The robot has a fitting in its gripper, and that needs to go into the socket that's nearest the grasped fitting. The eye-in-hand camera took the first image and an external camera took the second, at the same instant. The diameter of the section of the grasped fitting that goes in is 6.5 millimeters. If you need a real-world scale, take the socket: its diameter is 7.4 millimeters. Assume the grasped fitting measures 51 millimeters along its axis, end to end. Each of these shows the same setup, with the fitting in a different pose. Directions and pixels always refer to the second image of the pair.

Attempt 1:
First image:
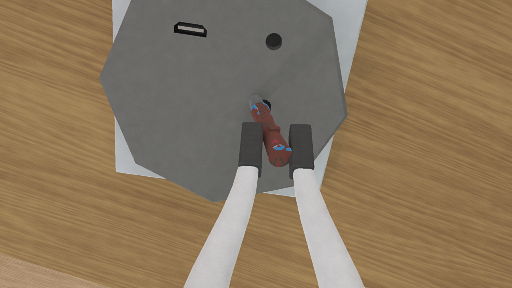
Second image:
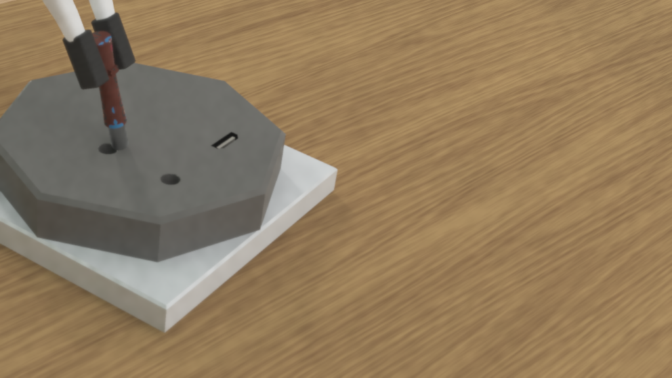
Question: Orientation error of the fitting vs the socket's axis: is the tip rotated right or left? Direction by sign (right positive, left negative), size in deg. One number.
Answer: 11
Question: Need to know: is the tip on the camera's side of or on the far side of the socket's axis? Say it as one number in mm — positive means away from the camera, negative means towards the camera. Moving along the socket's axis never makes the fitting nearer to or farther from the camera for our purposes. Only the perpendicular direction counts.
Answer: 1.8
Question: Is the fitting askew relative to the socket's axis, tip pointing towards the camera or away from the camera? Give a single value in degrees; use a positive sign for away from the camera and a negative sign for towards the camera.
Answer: 8
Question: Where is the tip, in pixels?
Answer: x=120, y=145
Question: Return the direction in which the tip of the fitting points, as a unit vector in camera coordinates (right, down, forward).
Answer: [0.02, 0.73, 0.68]
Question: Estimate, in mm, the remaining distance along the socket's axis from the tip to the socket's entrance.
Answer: 0.8 mm

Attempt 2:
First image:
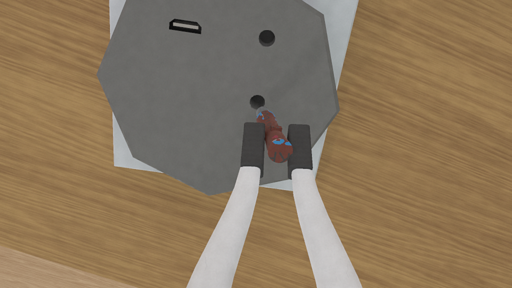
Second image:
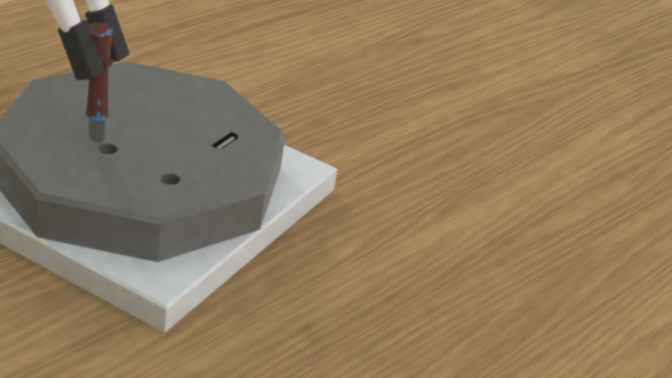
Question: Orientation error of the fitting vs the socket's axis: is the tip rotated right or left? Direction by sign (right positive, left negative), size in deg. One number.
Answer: 0
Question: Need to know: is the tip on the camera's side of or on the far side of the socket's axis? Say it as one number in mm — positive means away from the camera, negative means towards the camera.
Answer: -0.6
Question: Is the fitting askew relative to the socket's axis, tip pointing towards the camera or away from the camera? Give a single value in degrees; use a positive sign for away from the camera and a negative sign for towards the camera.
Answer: 9
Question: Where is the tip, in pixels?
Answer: x=96, y=137
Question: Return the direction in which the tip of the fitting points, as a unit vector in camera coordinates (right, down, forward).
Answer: [-0.17, 0.72, 0.67]
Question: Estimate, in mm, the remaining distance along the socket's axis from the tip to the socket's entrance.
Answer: 5.5 mm

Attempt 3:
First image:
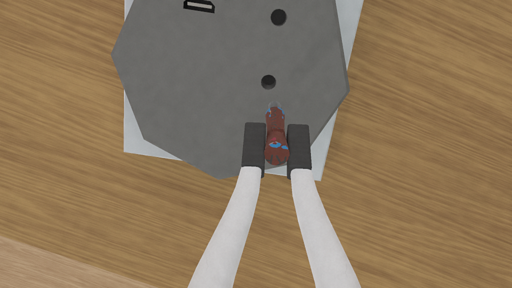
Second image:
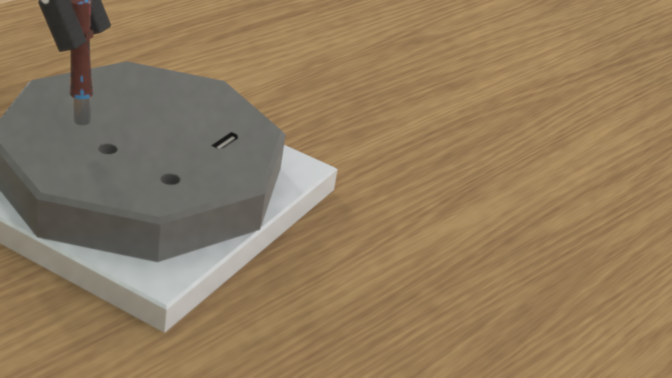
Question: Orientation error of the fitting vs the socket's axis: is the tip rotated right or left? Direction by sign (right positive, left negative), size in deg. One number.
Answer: 3
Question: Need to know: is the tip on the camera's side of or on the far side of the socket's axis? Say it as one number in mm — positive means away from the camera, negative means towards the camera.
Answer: 2.4
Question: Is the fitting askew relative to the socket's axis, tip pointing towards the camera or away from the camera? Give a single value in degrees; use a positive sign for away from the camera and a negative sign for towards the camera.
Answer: -1
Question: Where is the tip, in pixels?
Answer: x=82, y=121
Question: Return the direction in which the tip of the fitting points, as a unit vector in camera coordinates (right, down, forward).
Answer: [-0.10, 0.83, 0.55]
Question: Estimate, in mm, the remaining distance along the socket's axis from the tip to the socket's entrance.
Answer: 10.5 mm

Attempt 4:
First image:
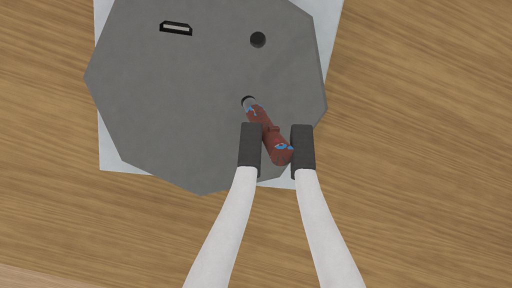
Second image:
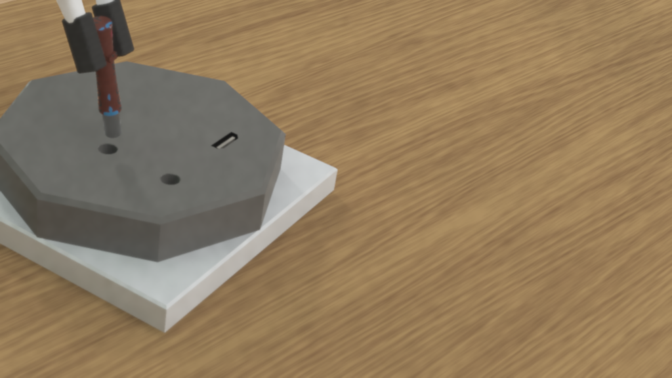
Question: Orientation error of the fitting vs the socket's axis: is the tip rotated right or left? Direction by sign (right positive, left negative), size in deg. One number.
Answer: 7
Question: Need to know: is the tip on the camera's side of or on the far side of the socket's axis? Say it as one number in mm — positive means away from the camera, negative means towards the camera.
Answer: -1.2
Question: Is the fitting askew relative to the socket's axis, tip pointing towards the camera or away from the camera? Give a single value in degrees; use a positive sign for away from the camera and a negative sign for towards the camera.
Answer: 8
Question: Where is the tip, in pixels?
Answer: x=113, y=132
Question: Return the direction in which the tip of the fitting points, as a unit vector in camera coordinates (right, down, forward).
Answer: [-0.04, 0.73, 0.68]
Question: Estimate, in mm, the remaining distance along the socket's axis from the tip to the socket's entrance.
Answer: 8.1 mm

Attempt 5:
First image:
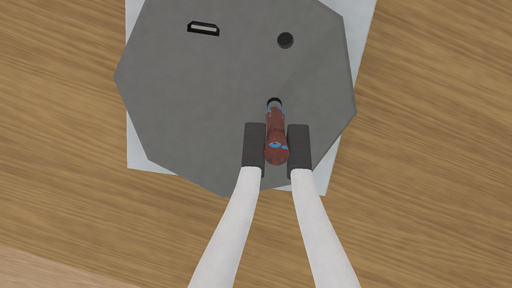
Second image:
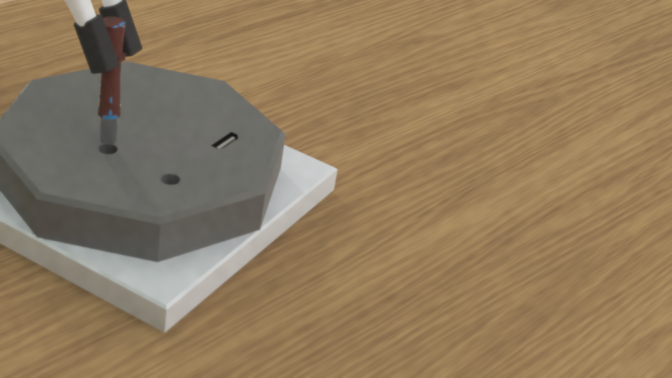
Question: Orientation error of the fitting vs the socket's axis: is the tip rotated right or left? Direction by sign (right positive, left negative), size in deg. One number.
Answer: 0
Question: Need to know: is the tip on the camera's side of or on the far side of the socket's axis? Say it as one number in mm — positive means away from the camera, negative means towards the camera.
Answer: 0.0
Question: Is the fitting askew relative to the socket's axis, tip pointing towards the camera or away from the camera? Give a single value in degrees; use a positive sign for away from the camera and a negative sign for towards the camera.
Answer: 0
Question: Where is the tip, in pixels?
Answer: x=108, y=140
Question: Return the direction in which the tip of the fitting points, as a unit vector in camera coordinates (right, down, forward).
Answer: [-0.15, 0.82, 0.56]
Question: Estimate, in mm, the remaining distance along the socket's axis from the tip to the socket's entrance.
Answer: 3.9 mm
